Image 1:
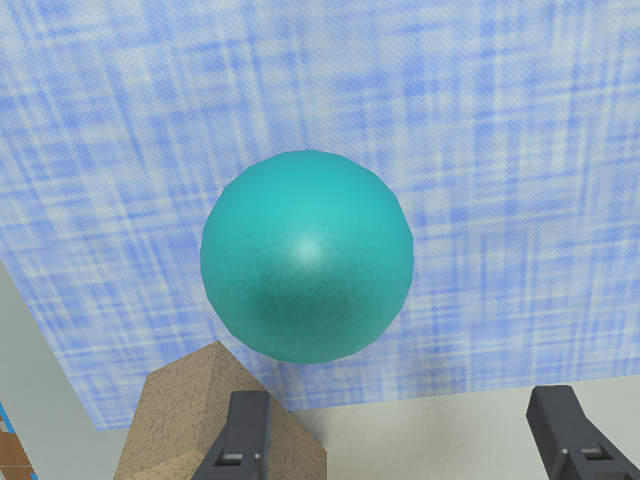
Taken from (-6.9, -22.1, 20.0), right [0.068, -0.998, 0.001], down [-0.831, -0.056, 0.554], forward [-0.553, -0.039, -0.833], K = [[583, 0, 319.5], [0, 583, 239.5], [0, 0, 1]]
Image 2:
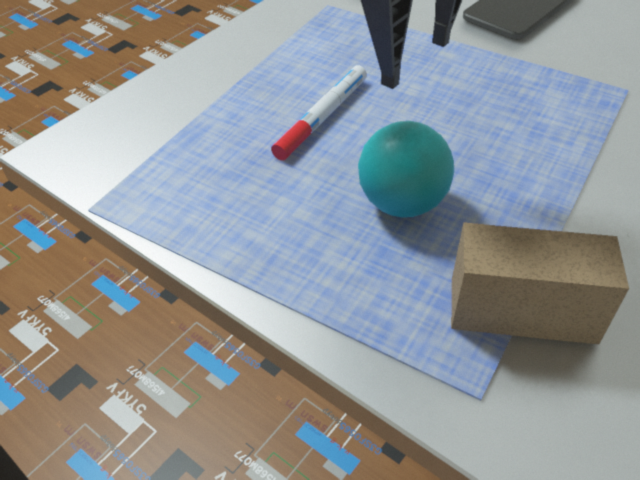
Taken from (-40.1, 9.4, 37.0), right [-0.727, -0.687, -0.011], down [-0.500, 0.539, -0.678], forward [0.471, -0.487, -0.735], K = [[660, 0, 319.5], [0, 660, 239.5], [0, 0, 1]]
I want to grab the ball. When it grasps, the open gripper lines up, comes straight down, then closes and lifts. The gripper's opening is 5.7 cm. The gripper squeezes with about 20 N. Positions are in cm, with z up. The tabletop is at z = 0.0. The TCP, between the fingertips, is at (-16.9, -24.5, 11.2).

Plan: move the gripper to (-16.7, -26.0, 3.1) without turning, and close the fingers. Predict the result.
A finger hits the ball on the way in.

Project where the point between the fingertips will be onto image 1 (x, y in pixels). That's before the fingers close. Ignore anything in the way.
(415, 210)

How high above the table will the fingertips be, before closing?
3.1 cm

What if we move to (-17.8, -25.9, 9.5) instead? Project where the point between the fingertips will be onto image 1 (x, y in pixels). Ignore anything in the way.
(439, 375)

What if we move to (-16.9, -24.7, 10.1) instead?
(398, 366)
